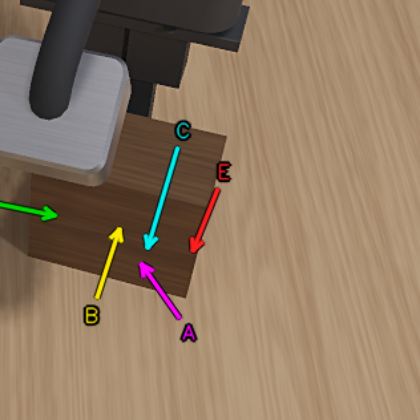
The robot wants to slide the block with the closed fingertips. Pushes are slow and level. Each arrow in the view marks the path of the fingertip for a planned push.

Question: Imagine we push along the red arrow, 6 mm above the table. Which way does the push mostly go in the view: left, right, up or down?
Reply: down

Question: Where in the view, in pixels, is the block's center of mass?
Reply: (123, 198)

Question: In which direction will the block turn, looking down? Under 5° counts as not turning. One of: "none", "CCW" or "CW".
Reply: CW
